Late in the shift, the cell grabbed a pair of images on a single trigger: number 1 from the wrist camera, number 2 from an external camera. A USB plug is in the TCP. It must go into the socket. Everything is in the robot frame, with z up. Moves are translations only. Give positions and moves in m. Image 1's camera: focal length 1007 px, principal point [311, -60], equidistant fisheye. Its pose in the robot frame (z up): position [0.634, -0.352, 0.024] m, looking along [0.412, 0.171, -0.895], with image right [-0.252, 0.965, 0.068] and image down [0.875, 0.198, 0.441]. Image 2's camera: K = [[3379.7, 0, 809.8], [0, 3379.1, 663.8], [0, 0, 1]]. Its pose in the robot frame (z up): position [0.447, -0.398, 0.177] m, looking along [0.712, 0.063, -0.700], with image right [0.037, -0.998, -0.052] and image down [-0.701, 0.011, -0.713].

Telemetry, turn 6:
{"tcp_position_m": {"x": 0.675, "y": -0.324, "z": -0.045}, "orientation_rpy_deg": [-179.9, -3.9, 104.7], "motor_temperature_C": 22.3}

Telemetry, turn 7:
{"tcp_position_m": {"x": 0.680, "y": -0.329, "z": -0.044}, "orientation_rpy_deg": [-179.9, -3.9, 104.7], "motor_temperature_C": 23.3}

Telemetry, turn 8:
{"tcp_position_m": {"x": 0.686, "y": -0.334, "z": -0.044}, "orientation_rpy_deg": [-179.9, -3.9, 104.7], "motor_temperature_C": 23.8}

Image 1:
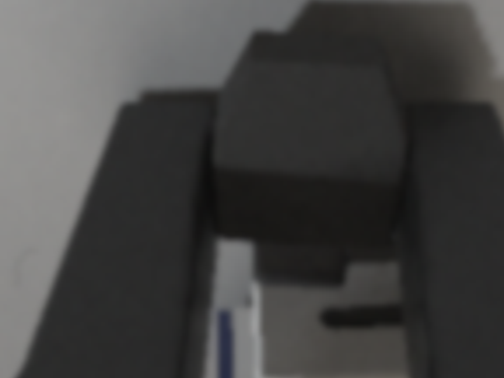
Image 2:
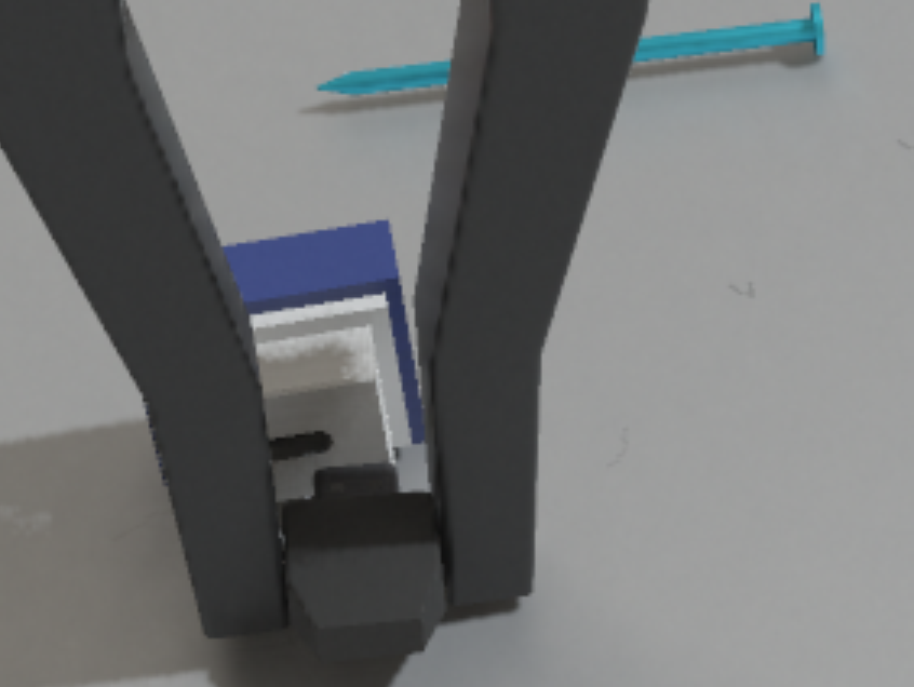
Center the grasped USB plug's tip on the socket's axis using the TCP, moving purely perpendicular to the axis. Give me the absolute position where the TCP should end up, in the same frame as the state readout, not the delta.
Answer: {"x": 0.685, "y": -0.328, "z": -0.041}

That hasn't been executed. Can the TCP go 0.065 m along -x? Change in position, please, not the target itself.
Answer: {"x": -0.065, "y": 0.000, "z": 0.000}
